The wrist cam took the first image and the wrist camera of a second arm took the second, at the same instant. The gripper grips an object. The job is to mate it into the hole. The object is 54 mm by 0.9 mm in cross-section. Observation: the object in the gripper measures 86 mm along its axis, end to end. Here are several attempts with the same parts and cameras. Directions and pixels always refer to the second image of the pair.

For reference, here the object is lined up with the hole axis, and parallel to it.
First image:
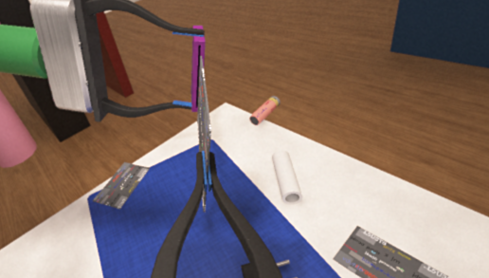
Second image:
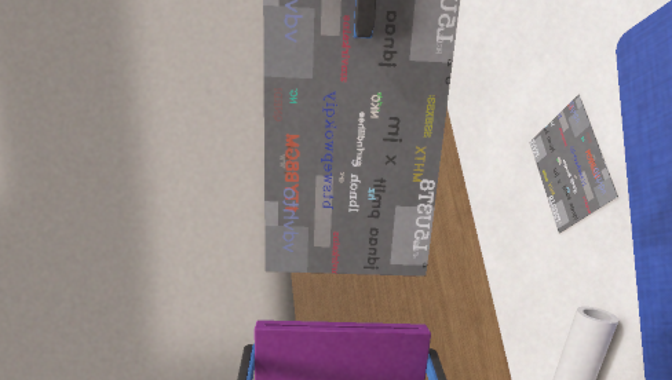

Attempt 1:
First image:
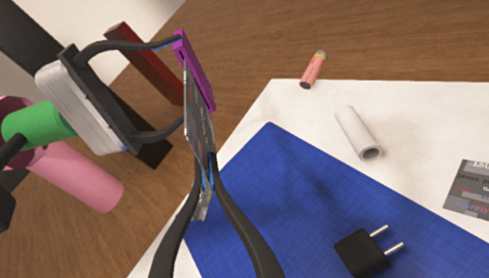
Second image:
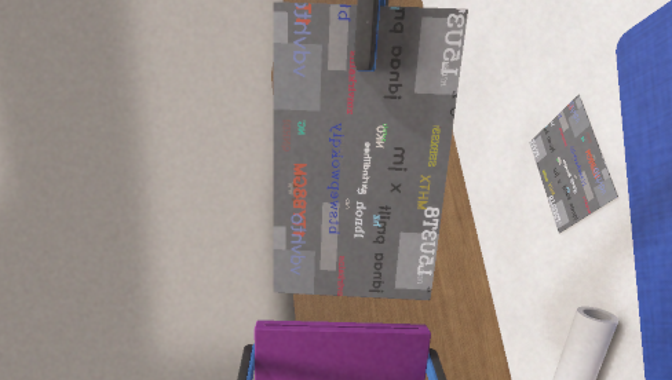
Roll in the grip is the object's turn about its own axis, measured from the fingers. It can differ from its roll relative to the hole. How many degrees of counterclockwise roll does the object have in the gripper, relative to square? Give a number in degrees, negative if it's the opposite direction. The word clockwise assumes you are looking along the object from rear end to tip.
23
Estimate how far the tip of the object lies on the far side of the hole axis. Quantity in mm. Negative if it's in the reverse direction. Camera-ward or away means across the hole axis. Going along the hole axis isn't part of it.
1
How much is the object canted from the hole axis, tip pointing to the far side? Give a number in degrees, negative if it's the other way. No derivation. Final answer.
0
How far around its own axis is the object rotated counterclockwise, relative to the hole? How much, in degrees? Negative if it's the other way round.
-4
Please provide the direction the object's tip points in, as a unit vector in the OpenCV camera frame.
[-0.04, 0.94, 0.34]

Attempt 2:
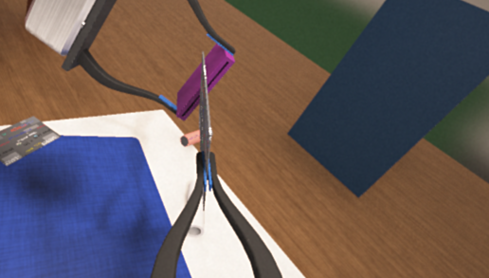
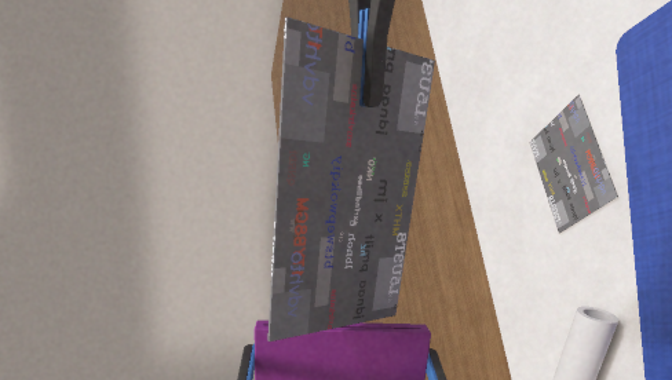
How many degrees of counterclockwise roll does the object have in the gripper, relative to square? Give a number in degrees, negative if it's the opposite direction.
0
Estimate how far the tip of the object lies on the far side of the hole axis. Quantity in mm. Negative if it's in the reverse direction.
-5
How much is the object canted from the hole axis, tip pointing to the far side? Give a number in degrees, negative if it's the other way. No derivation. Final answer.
-1
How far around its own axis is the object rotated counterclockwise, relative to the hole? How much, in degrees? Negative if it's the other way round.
34
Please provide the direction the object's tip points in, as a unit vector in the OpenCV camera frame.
[-0.09, 0.94, 0.32]

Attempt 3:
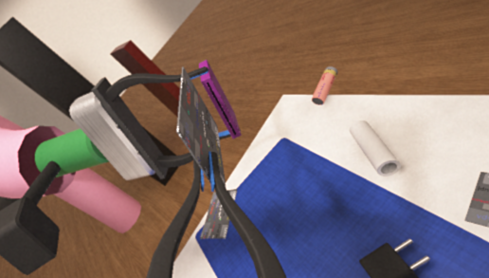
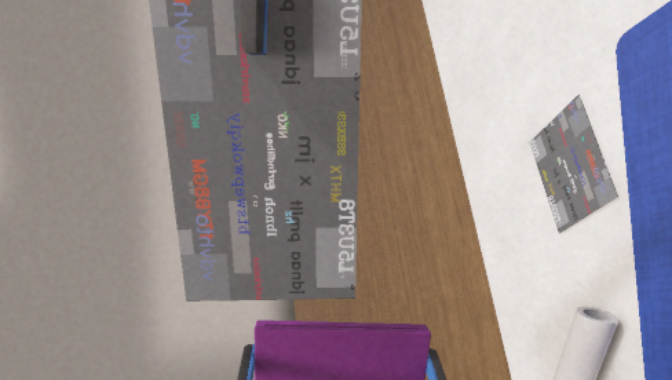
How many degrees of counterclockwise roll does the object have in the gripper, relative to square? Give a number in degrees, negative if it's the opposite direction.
30
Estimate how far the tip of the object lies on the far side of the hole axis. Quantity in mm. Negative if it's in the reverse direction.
-8
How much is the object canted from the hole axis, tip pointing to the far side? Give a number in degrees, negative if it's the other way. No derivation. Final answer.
0
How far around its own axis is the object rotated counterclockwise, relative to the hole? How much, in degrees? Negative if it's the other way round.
0
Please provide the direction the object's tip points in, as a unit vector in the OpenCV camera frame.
[0.00, 0.94, 0.35]

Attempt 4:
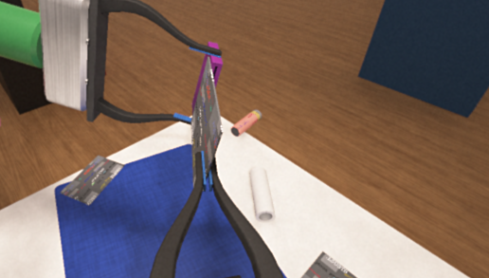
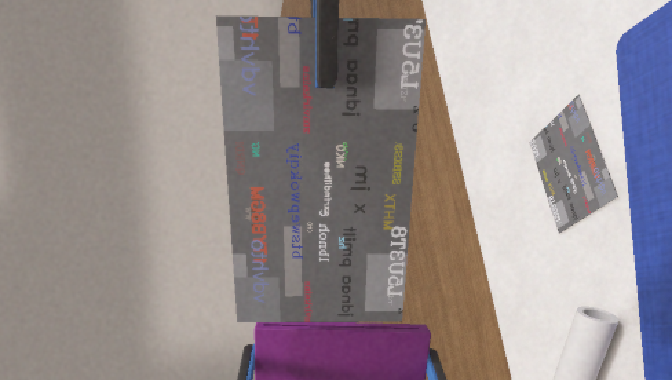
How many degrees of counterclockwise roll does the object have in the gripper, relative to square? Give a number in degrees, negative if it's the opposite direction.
-11
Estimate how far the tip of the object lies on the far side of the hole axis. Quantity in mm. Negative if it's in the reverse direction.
-9
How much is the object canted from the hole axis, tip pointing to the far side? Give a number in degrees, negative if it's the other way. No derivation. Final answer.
1
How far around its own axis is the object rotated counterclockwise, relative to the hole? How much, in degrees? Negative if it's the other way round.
0
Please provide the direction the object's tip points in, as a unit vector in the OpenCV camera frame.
[-0.01, 0.93, 0.35]

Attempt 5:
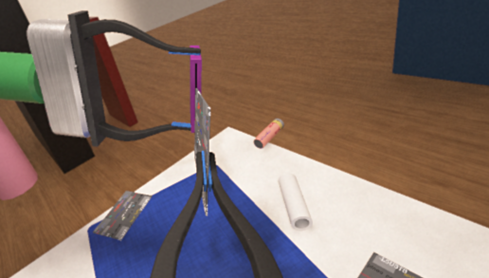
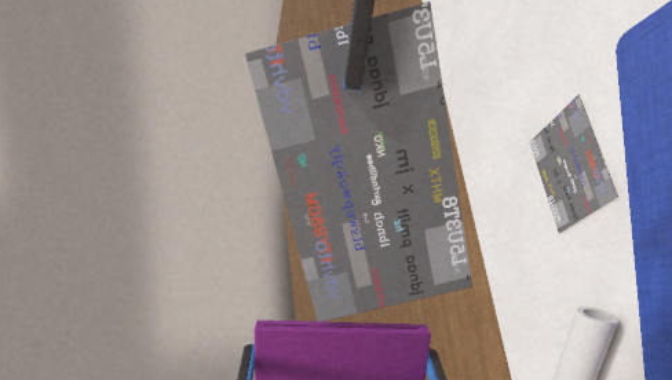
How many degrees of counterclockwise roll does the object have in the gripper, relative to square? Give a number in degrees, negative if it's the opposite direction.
0
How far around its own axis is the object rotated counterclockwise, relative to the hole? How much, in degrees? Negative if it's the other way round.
-2
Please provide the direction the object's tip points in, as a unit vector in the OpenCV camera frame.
[0.24, 0.92, 0.30]
